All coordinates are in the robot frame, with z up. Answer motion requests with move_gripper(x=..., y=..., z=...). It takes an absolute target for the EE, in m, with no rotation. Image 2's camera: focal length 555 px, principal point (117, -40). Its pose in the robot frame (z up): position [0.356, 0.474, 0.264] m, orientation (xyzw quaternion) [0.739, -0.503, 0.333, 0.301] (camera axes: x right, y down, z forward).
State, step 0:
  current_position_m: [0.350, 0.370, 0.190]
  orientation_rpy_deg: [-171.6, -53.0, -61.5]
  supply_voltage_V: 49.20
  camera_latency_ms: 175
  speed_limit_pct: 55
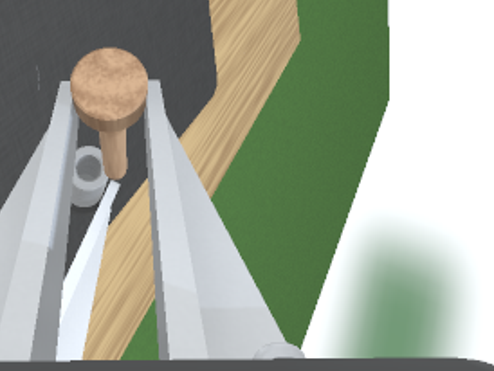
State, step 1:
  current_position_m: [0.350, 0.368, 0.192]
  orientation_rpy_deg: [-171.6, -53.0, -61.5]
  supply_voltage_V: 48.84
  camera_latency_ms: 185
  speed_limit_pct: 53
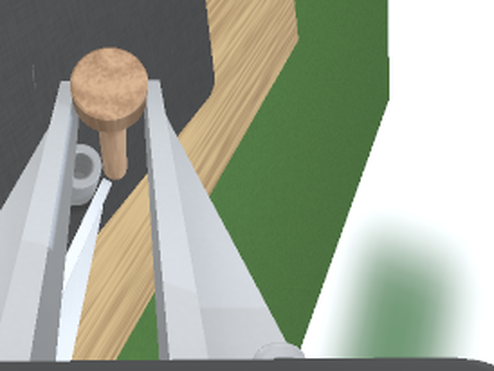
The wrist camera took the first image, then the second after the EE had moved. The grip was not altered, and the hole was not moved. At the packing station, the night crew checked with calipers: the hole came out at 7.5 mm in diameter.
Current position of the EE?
[0.350, 0.368, 0.192]
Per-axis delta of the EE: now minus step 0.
[0.000, -0.002, 0.002]
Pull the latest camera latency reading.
185 ms
